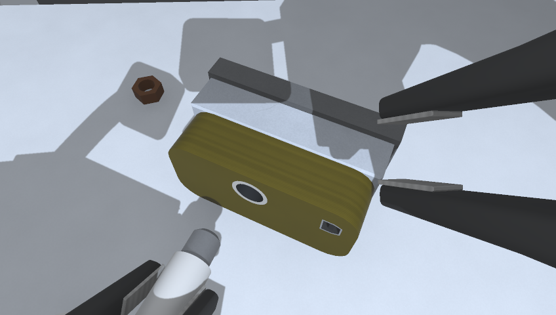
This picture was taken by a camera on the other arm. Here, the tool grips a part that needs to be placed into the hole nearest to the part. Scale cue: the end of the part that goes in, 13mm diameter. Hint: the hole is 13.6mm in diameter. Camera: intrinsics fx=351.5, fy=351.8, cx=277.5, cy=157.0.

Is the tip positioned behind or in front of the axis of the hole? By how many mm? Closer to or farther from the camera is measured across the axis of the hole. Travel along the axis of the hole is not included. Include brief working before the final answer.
Tip at [208, 235], hole at [249, 193]
Gap along the axis ≈ 23.3 mm
Pushed straight in, it lands at [235, 190]
Its miss has a component of 5.2 px away from the viewer
Scale that way ≈ 0.86 px/mm
Offset = 5.2 / 0.86 = 6.0 mm
Final answer: behind, 6.0 mm
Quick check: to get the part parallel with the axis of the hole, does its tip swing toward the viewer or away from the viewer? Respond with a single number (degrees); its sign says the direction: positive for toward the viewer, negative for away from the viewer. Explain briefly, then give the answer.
If it were straight, the part would be seen about 76° from end-on
It's seen about 65° from end-on
Its back end leans 76 - 65 = 11° toward the viewer, so its tip points away from the viewer
Final answer: 11
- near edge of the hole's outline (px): [252, 187]
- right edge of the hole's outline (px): [262, 200]
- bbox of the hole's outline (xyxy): [236, 183, 263, 202]
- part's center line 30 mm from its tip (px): [170, 301]
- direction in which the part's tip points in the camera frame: [0.34, -0.67, 0.66]
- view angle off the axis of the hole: 67°
